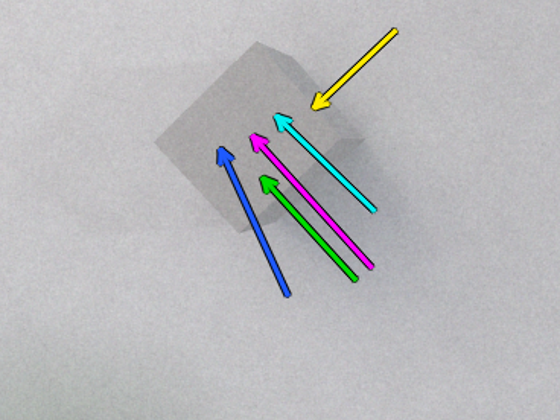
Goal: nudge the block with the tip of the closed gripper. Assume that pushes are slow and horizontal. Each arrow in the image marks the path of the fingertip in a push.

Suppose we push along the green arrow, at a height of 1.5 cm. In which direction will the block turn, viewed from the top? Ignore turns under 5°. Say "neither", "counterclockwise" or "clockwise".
clockwise
